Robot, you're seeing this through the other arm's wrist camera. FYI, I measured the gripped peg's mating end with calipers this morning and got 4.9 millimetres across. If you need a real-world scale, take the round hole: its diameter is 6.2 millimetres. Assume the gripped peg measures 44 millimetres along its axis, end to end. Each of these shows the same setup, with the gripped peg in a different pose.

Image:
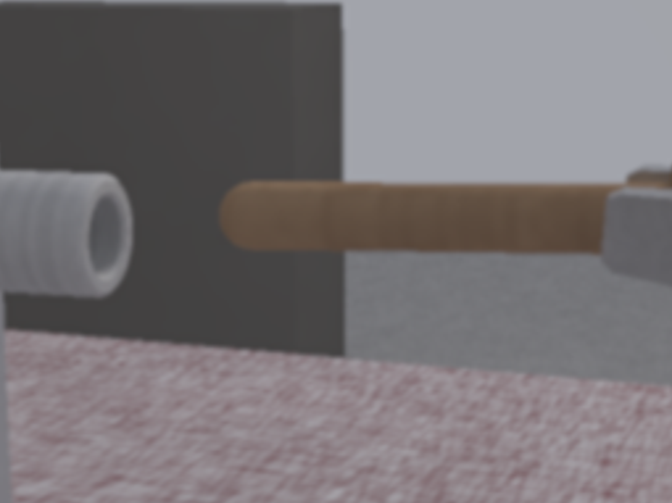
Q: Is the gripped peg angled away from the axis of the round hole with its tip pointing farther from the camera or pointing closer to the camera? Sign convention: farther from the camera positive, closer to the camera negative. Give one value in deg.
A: -1.6
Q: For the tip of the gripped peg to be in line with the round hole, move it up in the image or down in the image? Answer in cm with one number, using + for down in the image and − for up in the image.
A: 0.19

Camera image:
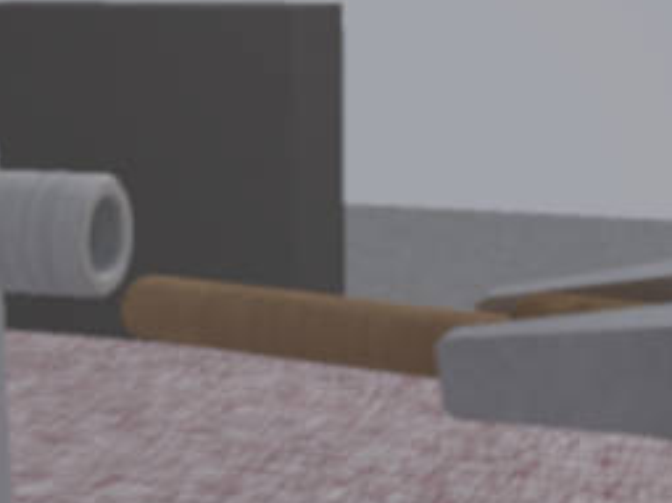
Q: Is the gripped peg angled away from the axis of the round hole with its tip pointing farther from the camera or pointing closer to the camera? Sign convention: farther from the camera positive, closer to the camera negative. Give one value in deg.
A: 11.5
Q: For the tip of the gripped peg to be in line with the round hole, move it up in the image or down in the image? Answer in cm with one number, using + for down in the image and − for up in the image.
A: -0.52

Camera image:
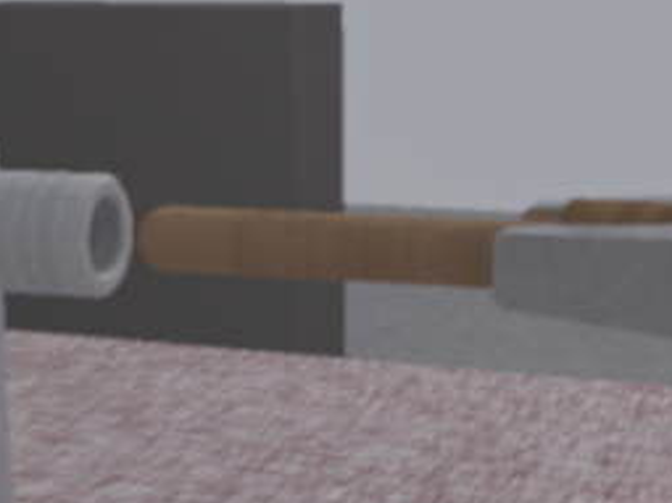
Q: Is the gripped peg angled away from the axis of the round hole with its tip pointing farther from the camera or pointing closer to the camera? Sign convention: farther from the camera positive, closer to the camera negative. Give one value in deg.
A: 0.0
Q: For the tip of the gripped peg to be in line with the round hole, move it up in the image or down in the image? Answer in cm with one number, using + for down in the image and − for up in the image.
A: 0.00

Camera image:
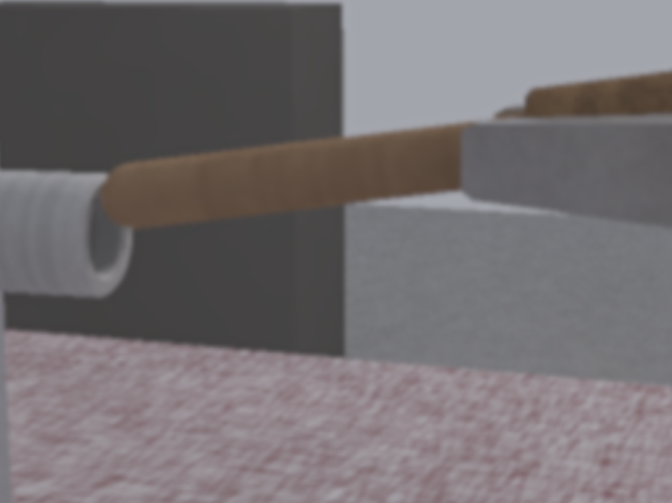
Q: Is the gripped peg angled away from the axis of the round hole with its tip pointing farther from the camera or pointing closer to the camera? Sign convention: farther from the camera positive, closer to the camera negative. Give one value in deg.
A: -4.3
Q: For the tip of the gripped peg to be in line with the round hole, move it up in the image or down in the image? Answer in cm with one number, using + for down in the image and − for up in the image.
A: 0.28

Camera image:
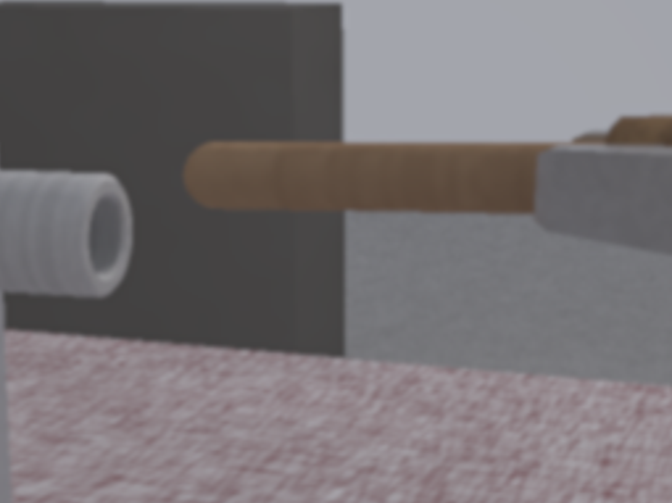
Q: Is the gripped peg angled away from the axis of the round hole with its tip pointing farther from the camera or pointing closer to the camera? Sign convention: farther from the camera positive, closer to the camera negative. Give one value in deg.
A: 7.0
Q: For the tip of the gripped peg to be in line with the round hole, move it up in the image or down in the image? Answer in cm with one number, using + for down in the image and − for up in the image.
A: 0.49

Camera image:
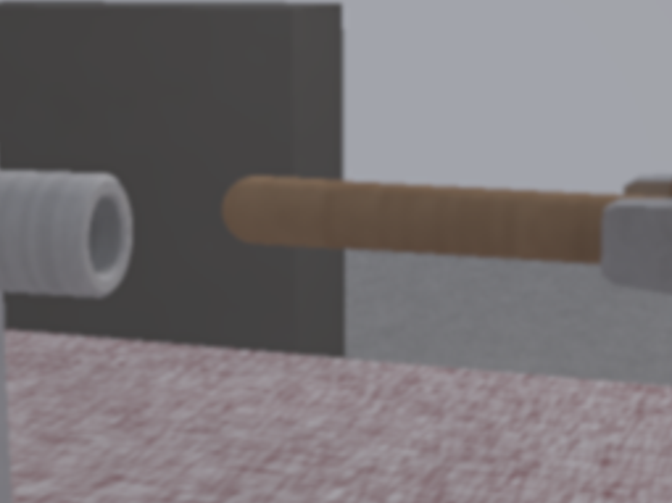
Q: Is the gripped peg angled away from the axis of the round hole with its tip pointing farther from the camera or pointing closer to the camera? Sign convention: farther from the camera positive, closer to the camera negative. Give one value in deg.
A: -0.2
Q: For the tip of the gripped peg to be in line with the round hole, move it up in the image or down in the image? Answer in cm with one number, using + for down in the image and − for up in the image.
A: 0.25

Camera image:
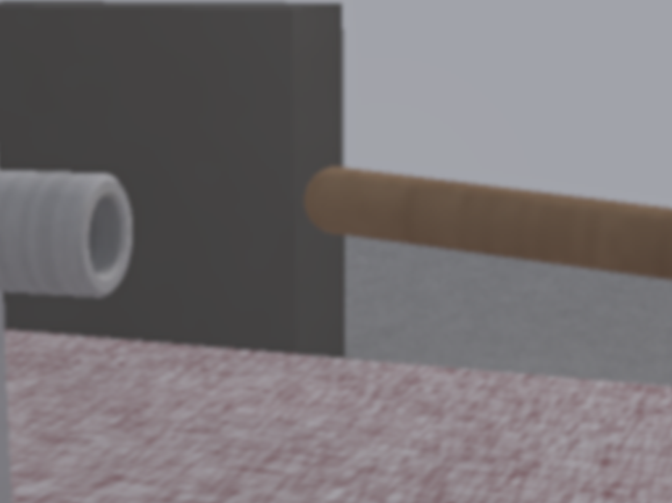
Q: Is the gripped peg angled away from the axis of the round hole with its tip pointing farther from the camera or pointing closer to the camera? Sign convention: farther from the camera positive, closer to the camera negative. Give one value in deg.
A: 3.0
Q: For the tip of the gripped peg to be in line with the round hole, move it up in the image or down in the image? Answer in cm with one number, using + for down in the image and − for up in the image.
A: 0.36

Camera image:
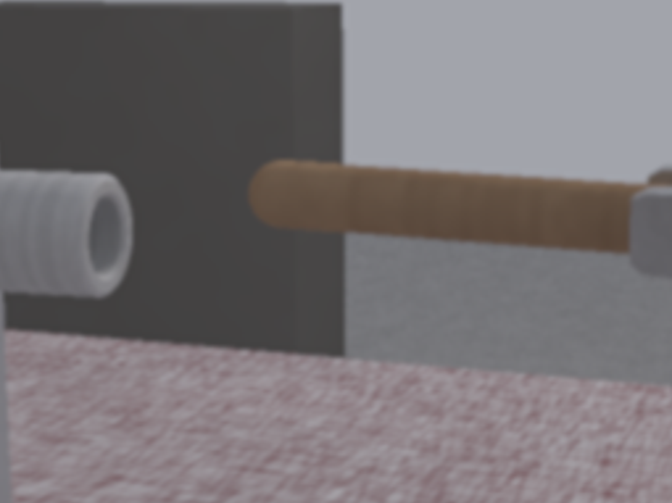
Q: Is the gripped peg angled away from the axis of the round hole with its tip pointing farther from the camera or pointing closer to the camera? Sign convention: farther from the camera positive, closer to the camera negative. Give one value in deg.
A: 1.1
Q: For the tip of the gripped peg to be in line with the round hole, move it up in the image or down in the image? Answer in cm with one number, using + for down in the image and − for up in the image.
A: 0.38
